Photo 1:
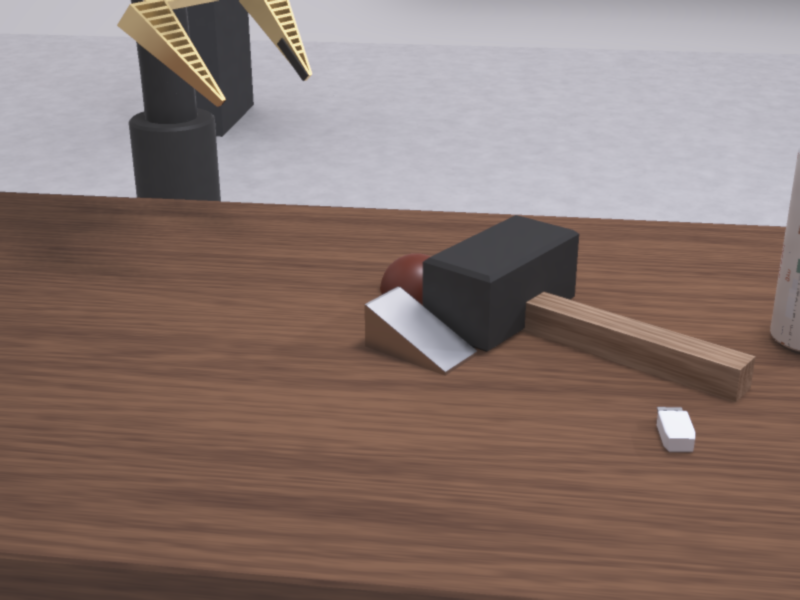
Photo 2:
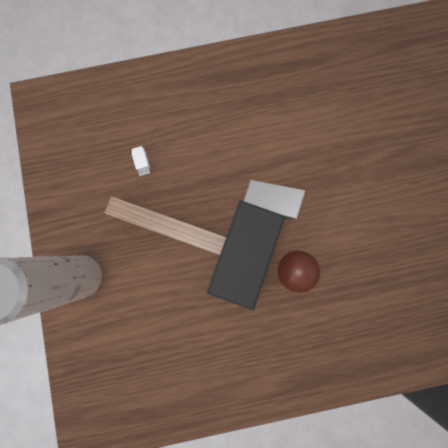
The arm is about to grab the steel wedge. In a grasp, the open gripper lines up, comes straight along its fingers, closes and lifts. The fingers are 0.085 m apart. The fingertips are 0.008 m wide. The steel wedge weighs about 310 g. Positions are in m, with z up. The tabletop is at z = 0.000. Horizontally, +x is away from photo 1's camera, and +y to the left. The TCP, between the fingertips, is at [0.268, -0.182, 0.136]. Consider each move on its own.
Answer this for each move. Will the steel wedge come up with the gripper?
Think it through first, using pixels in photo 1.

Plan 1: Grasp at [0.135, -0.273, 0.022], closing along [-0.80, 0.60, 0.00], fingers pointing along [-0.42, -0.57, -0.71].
Open fingertips: [349, 334] and [427, 289]
Their height above the table: 0.022 m
Way in: clear.
The fingers overlap it by 0.012 m from their tips.
Width at the pads: 0.035 m
Once gripped, the pads press on it head-on.
Weight: about 310 g
Center of mass: [409, 332]
The pads can hold that.
Answer: Yes.

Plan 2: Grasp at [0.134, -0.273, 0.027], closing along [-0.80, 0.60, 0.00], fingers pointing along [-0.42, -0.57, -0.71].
Open fingertips: [350, 327] and [428, 283]
Their height above the table: 0.027 m
Way in: clear.
The fingers overlap it by 0.009 m from their tips.
Width at the pads: 0.034 m
Once gripped, the pads press on it head-on.
Weight: about 310 g
Center of mass: [409, 332]
The pads can hold that.
Answer: Yes.
